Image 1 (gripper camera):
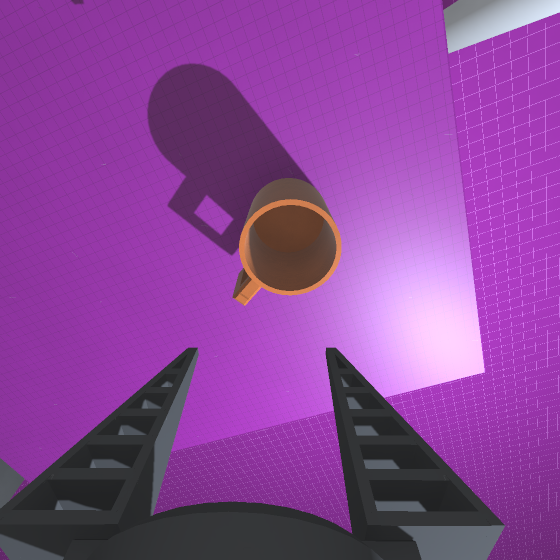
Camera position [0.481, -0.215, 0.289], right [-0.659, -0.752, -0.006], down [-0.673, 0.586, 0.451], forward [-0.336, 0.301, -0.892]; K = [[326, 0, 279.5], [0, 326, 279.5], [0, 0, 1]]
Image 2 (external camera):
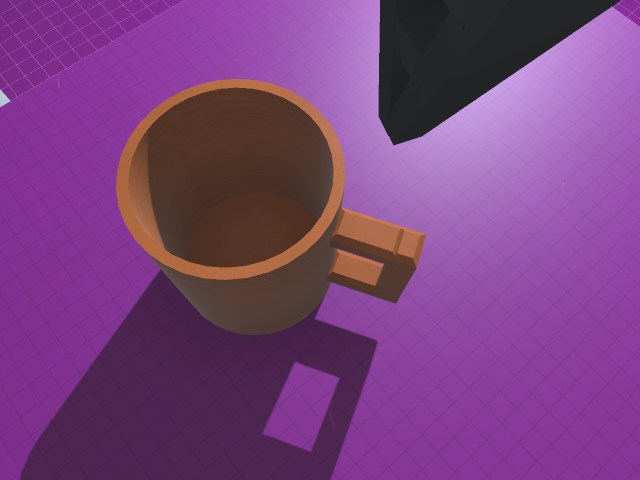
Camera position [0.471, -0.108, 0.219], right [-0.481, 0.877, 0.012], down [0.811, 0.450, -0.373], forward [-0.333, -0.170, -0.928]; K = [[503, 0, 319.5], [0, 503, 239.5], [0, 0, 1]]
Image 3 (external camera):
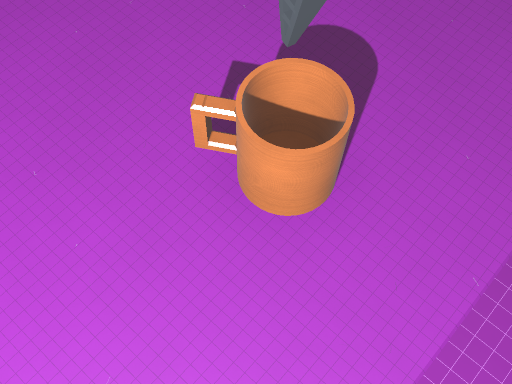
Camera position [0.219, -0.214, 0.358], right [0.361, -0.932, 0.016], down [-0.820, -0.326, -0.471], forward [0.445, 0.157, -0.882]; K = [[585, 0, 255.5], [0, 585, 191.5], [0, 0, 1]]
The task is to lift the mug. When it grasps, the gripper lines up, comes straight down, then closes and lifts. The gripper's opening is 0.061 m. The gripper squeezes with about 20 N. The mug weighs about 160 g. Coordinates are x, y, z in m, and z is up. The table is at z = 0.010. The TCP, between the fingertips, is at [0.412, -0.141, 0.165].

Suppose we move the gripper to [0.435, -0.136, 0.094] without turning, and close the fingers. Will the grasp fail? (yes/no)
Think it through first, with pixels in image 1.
Open fingertips: [191, 263] and [284, 262]
Their height above the table: 0.084 m
Way in: clear.
Between the pads: nothing. They close 0.007 m short of it.
Answer: yes

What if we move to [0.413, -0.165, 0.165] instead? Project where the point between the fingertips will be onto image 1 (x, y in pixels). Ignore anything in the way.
[299, 322]

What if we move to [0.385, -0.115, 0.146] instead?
[262, 381]

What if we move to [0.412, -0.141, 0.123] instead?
[265, 304]

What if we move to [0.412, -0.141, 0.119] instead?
[266, 301]

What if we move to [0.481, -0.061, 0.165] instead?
[41, 350]

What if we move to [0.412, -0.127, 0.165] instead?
[240, 366]

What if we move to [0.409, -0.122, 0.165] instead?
[237, 374]

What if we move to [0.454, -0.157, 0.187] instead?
[211, 296]
